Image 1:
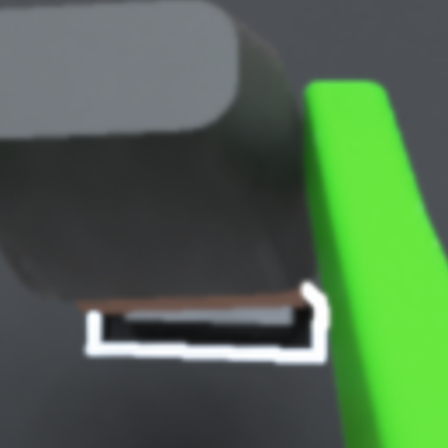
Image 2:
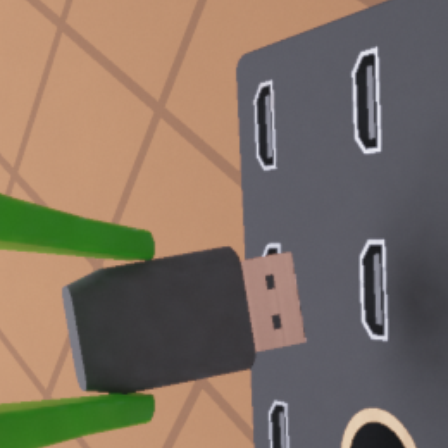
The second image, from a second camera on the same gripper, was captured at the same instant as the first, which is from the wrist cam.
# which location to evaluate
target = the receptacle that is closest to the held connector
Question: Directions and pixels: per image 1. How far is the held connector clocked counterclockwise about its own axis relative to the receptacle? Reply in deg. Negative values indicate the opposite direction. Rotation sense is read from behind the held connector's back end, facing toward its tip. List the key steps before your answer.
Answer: Across its tip, its midline runs from (84, 281) to (306, 273)
Matched to the receptacle, that would run from (84, 276) to (305, 278)
So it's rolled about 3° counterclockwise
Answer: +3

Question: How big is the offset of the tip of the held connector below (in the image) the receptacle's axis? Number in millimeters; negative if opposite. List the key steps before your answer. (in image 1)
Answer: Tip at (194, 277), receptacle at (207, 309)
Gap along the axis ≈ 14.9 mm
Pushed straight in, it lands at (207, 307)
Its miss has a component of 2.3 px toward the top of the picture
Scale that way ≈ 14.83 px/mm
Offset = 2.3 / 14.83 = 0.2 mm
Answer: -0.2

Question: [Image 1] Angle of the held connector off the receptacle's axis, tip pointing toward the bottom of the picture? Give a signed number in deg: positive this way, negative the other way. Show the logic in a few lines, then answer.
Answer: Tip at (194, 277)
30 mm back along its center line: (105, 105)
If it were straight, that would be at (160, 199)
The difference has a component of 96.8 px toward the top of the picture
At about 18.59 px/mm, that's 96.8 / 18.59 = 5.2 mm
Its back end leans asin(5.2 / 30) = 10° that way, so its tip points toward the bottom of the picture
Answer: +10

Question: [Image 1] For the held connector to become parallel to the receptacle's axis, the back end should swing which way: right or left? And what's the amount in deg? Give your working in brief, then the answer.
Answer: Tip at (194, 277)
30 mm back along its center line: (105, 105)
If it were straight, that would be at (160, 199)
The difference has a component of 55.0 px left
At about 18.8 px/mm, that's 55.0 / 18.8 = 2.9 mm
Its back end leans asin(2.9 / 30) = 6° that way, so its tip points right
Answer: 6° right
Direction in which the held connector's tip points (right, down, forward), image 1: [0.20, 0.40, 0.89]
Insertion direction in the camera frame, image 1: [0.11, 0.24, 0.96]
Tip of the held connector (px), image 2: (293, 296)
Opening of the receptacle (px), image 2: (373, 289)
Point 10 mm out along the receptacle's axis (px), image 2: (320, 294)
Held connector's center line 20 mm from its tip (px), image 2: (171, 320)
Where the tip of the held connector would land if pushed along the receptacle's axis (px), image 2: (372, 289)

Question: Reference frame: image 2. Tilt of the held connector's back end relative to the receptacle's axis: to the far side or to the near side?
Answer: Far side

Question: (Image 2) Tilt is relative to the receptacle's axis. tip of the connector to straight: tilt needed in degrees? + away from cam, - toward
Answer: +10°

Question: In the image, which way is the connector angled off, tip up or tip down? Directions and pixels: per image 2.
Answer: Tip up

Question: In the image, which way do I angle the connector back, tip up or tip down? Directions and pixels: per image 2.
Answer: Tip down
